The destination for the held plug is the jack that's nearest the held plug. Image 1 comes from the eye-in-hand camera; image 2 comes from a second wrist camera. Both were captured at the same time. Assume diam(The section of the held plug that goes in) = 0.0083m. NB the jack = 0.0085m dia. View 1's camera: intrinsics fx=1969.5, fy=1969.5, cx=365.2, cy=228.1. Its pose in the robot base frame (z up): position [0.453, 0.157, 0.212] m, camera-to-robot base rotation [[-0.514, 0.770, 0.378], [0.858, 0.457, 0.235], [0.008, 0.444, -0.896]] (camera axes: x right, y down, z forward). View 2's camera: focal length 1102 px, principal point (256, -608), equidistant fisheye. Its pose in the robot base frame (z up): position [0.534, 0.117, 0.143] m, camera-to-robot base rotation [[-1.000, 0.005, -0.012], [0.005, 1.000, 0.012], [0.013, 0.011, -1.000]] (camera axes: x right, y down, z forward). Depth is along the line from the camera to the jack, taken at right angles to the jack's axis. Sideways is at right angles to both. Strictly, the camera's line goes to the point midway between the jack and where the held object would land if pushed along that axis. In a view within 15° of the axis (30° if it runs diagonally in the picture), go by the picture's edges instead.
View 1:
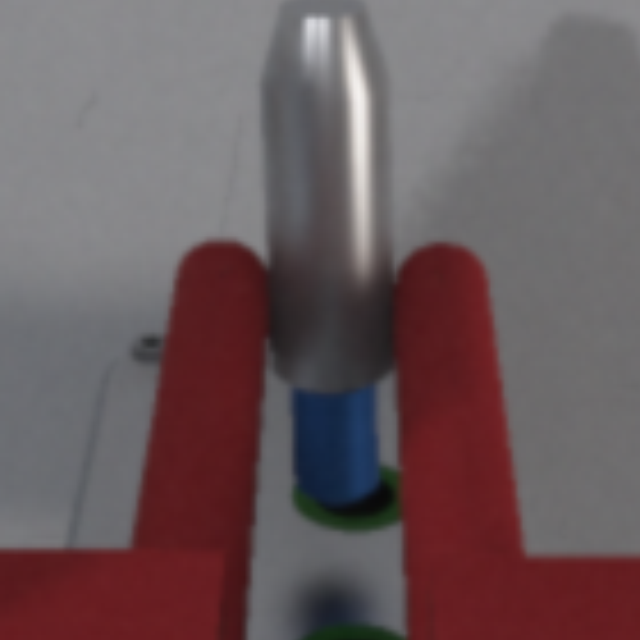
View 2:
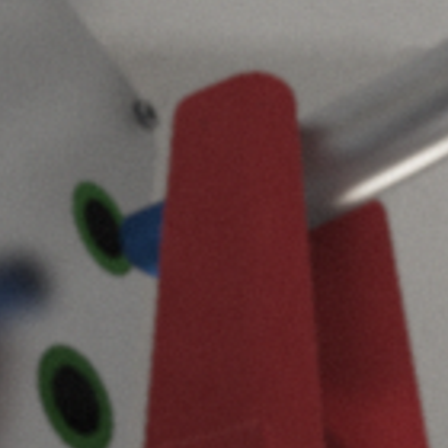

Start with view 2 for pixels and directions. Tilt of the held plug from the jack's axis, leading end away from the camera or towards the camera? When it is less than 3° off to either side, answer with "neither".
neither
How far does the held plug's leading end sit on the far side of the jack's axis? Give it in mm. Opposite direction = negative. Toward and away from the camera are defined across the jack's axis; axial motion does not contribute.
-8
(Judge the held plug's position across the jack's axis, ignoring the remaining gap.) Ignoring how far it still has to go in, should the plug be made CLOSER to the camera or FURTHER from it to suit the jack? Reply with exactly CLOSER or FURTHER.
FURTHER
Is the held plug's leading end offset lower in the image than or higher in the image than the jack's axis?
lower
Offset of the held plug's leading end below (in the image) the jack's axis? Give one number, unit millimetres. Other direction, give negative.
4
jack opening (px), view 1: (354, 495)
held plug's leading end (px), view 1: (336, 489)
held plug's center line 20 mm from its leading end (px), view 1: (331, 306)
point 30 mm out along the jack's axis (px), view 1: (360, 235)
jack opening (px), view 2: (103, 228)
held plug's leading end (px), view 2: (134, 249)
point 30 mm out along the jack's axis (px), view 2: (329, 141)
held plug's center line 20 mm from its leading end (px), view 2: (291, 180)
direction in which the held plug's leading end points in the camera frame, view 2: [-0.84, 0.53, -0.05]
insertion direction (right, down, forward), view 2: [-0.87, 0.50, -0.01]
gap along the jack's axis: 6 mm
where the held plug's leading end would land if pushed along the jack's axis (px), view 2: (86, 265)
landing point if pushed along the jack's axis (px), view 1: (335, 542)
